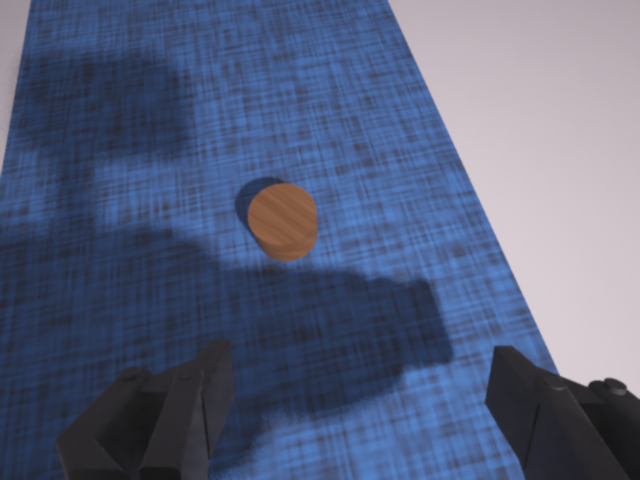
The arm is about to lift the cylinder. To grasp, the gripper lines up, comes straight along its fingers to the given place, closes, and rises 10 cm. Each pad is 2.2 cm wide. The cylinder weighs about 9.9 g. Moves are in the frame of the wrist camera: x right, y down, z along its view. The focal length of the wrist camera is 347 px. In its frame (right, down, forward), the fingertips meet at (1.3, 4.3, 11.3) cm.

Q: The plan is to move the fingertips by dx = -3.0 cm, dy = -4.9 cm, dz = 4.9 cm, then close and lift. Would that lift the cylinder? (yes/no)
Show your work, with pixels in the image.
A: Open fingertips: (195, 225) and (373, 227)
Their height above the table: 1.6 cm
Way in: clear.
The fingers overlap it by 1.2 cm from their tips.
Width at the pads: 3.0 cm
Once gripped, the pads press on it head-on.
Weight: about 9.9 g
Center of mass: (284, 223)
The pads can hold that.
Answer: yes

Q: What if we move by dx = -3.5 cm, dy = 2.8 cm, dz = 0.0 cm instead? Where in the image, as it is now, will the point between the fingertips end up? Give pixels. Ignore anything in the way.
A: (252, 459)

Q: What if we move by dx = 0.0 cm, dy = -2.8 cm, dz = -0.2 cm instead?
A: (360, 285)

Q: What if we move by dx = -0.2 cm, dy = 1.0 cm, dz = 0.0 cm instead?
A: (354, 401)

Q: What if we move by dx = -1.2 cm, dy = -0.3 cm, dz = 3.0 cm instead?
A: (322, 336)
